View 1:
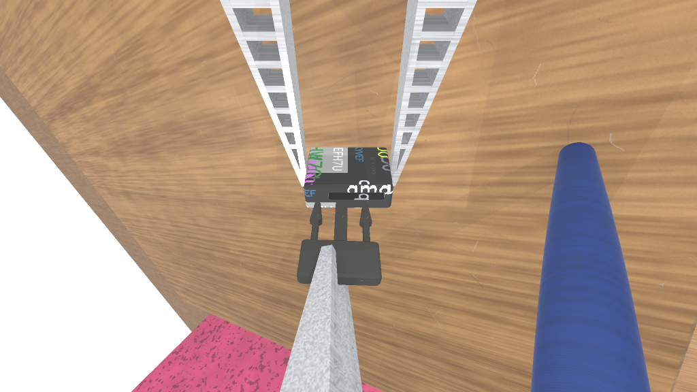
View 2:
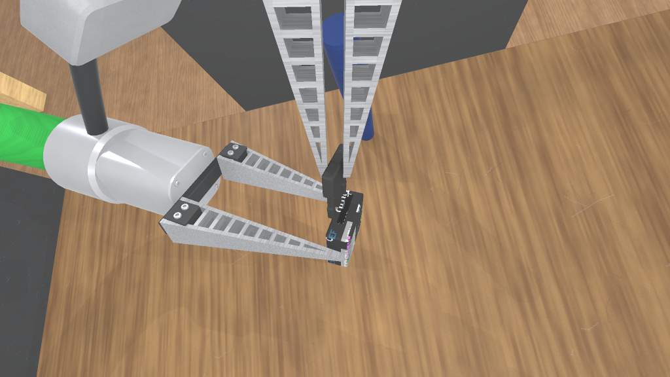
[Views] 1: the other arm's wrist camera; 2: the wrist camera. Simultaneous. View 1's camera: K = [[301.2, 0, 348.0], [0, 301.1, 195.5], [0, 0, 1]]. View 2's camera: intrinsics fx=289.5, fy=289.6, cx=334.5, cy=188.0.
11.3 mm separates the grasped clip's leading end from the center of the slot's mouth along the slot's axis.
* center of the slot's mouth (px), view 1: (356, 196)
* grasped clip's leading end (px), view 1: (341, 206)
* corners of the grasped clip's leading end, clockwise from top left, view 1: (314, 202), (368, 204), (367, 210), (314, 208)
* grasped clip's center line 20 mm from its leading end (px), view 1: (340, 239)
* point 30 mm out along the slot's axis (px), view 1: (357, 242)
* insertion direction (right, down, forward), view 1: [0.00, -0.67, 0.74]
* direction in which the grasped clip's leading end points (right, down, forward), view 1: [0.00, -0.67, 0.74]
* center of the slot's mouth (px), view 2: (345, 208)
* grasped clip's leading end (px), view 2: (337, 204)
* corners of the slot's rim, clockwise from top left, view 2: (347, 193), (353, 194), (343, 224), (336, 222)
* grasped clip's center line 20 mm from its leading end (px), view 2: (337, 183)
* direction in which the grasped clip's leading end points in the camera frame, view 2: [0.01, 0.68, 0.73]
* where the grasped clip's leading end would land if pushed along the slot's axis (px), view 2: (337, 214)
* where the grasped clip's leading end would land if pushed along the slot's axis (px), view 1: (341, 190)

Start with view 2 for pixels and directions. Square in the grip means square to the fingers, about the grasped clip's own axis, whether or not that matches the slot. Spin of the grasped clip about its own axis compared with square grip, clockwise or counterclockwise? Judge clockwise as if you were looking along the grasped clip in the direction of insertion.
clockwise

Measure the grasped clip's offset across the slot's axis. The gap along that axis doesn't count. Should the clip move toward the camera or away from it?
away

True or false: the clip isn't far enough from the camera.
True

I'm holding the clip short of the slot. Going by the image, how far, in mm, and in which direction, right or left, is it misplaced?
5.5 mm, left

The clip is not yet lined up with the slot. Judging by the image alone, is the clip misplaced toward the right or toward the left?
Toward the left

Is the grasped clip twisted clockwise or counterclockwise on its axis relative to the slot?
clockwise

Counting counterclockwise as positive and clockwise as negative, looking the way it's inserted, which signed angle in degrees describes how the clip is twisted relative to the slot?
-3°

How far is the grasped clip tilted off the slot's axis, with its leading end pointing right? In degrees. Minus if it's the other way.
0

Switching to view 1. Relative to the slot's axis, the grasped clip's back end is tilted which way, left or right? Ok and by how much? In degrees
0 degrees
